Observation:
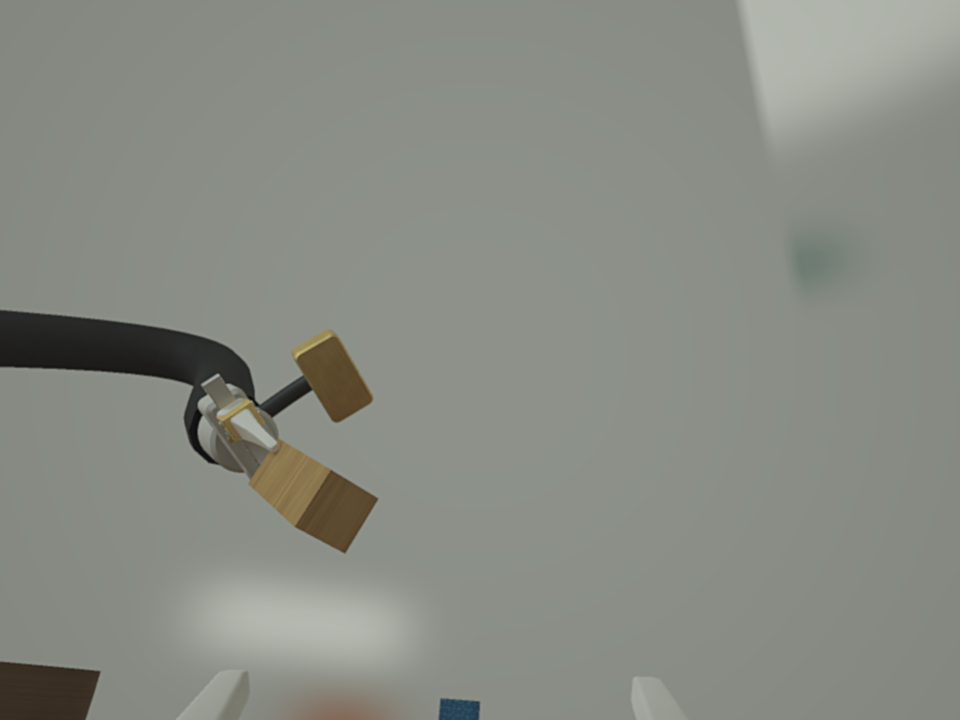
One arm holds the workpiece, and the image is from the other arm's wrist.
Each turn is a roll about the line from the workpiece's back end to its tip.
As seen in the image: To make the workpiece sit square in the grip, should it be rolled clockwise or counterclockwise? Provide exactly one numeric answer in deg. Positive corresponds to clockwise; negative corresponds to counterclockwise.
22.4

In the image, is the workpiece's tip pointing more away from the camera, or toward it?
Toward

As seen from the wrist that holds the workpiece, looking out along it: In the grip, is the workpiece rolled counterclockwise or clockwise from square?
Clockwise

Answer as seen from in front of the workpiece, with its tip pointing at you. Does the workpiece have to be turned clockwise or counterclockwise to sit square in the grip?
Clockwise

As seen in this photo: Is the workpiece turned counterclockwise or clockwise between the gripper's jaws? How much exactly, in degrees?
Counterclockwise, 22.4°
